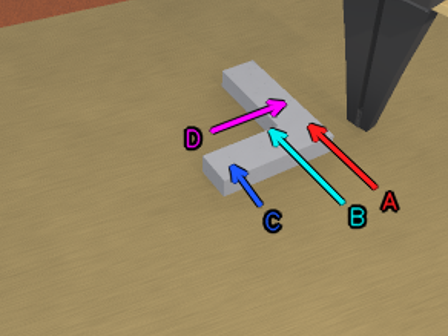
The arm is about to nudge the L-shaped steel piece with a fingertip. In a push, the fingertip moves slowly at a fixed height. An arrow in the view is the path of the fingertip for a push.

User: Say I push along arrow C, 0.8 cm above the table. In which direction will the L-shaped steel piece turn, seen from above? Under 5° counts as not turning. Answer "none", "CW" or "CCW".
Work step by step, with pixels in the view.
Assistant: The push goes from (259, 204) to (232, 167).
In the view, it goes mostly up.
The center of mass is at (266, 127).
The push's line passes left of the center of mass.
Pushing up, left of the center of mass, turns it clockwise.
Answer: CW
